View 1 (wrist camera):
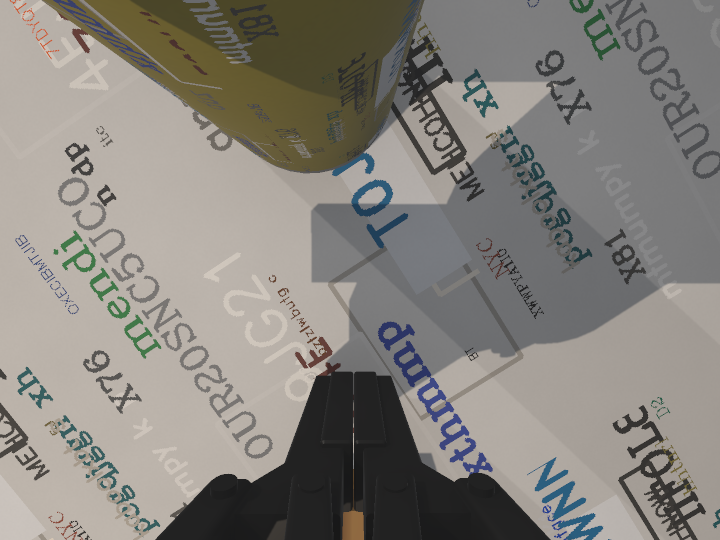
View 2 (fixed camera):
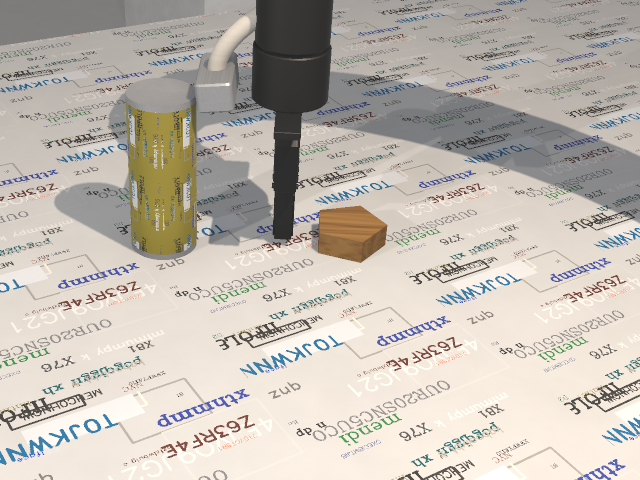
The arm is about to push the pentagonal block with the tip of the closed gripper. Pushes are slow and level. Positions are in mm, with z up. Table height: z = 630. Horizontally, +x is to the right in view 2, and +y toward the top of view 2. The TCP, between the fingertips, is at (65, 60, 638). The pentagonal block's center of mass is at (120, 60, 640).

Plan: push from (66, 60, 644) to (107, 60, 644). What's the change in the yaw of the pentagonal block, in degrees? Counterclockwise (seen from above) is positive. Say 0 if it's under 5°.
0
